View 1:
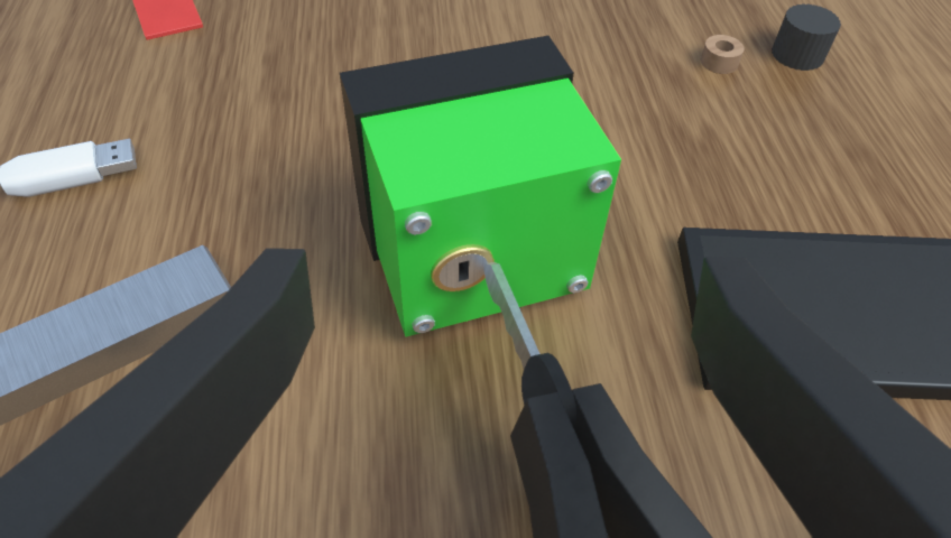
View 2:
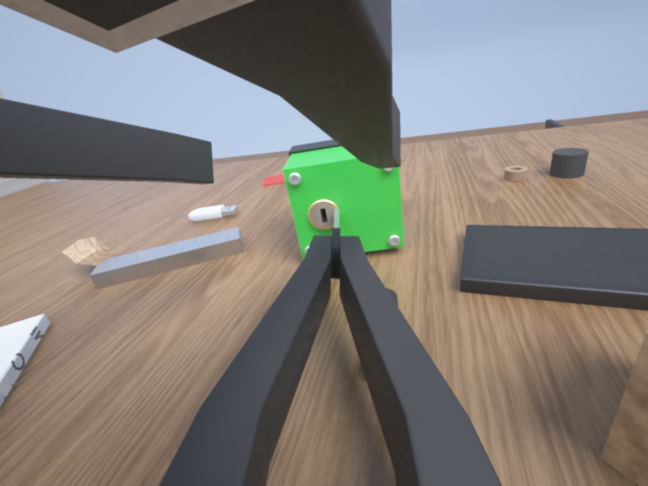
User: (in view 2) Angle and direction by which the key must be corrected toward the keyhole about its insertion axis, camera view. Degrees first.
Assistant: 9° counterclockwise
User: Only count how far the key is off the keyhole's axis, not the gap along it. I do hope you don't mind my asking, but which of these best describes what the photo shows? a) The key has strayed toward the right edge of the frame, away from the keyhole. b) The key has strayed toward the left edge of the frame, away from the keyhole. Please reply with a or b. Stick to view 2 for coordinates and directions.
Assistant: a
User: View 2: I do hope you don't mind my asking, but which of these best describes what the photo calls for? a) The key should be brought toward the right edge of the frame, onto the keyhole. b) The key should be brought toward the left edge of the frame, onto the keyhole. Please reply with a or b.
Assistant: b
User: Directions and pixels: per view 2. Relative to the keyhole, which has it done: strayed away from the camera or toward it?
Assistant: toward
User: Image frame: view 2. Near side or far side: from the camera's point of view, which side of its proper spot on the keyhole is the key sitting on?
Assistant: Near side
